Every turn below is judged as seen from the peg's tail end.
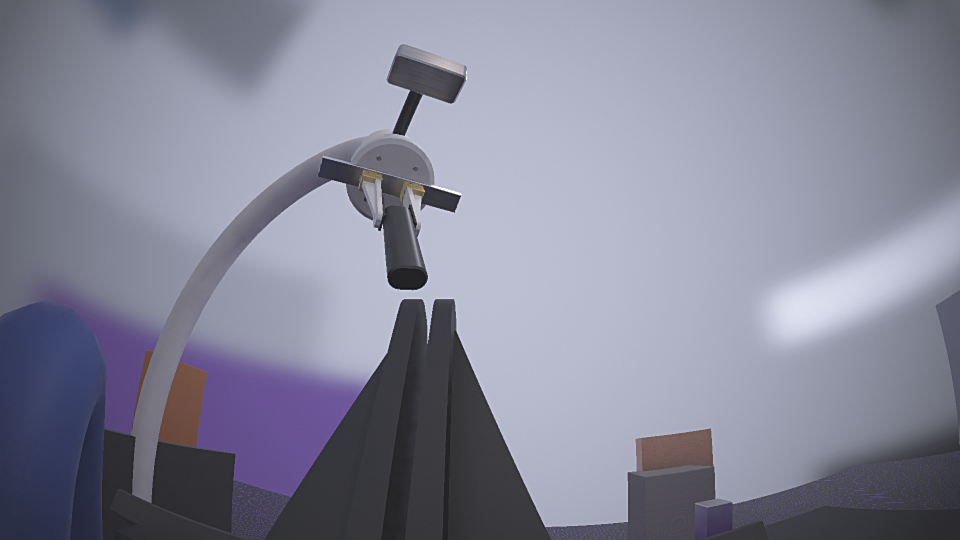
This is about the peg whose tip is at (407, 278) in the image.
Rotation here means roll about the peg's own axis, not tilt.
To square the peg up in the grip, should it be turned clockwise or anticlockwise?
Anticlockwise
